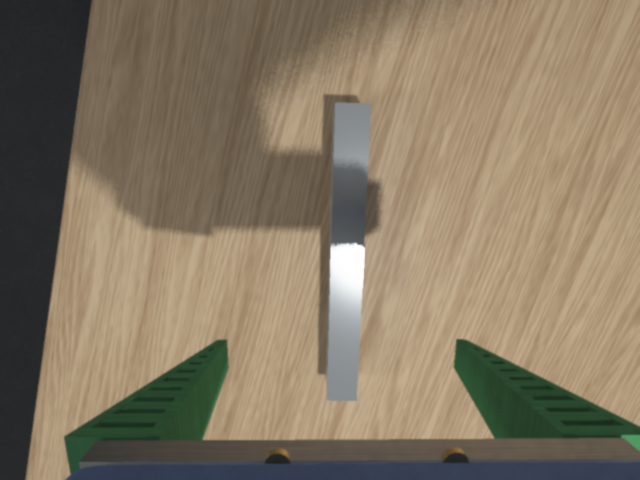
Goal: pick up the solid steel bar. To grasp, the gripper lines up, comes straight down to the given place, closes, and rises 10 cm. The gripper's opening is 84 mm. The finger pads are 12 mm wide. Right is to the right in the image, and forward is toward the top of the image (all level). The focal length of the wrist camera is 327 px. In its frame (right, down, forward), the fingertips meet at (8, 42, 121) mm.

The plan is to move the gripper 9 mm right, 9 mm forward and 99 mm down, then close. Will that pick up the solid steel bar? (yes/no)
yes

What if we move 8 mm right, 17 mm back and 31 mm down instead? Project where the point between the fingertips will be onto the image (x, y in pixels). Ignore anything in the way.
(354, 350)

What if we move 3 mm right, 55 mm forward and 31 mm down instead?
(345, 197)

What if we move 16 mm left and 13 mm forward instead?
(297, 321)

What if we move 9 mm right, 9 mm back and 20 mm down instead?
(357, 346)

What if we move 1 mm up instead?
(342, 354)

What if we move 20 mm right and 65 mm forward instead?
(406, 173)

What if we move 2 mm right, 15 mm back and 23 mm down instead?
(341, 357)
